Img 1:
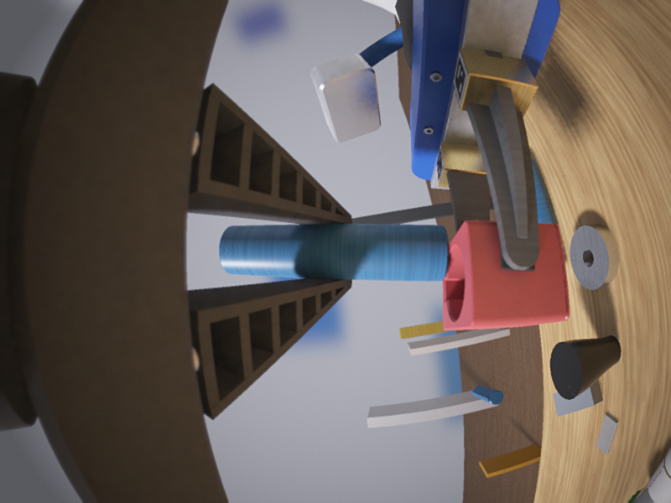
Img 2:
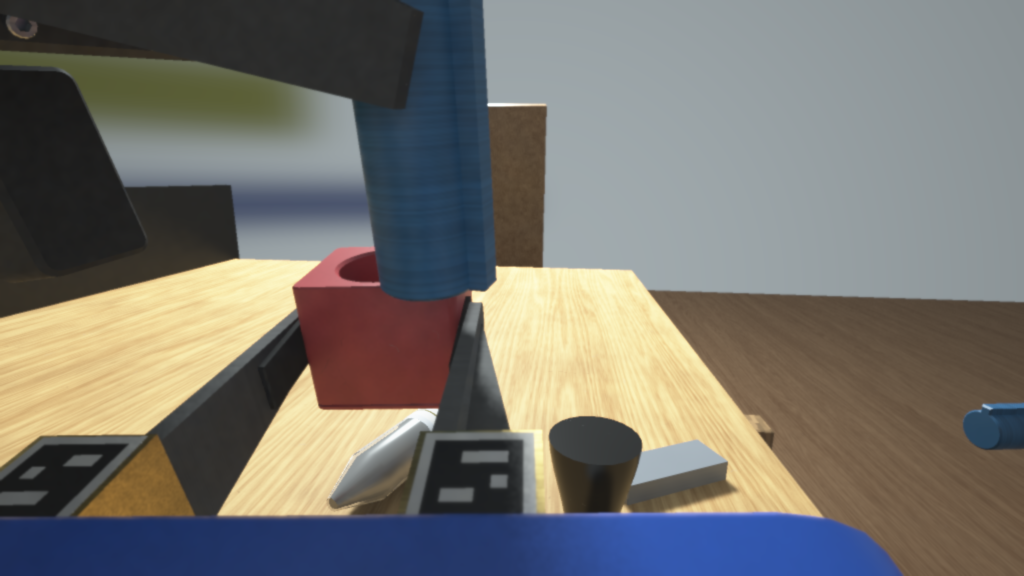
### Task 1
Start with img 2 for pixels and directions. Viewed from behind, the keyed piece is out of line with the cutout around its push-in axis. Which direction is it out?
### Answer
Clockwise
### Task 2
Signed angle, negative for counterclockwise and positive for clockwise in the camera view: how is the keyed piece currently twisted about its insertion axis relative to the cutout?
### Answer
17.1°
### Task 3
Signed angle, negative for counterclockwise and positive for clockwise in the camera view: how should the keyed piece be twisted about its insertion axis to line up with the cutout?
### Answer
-17.1°
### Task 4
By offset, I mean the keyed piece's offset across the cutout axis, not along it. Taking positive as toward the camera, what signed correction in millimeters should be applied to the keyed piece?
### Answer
-17 mm
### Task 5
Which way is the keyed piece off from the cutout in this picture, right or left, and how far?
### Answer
Right, 9 mm
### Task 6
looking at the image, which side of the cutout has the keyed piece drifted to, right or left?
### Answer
right
